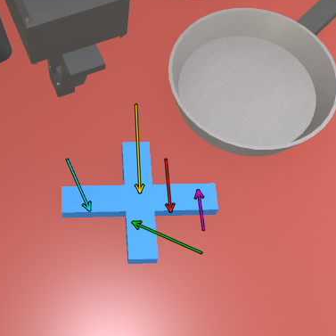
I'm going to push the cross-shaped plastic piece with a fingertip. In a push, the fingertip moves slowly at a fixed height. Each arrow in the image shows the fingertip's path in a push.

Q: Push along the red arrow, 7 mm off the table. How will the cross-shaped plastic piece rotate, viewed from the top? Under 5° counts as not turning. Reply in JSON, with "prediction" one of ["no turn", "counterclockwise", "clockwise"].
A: {"prediction": "clockwise"}

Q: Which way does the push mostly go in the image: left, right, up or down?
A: down
